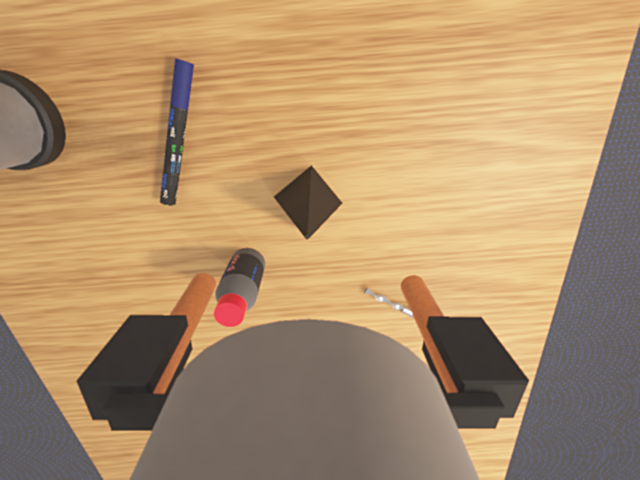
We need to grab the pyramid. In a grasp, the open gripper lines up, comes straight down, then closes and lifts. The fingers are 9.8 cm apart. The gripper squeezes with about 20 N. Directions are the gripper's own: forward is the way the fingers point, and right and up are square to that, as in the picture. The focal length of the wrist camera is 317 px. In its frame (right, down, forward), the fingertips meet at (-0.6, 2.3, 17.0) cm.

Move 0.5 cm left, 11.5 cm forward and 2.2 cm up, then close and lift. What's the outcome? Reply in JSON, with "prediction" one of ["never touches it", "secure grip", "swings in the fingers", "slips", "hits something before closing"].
{"prediction": "never touches it"}
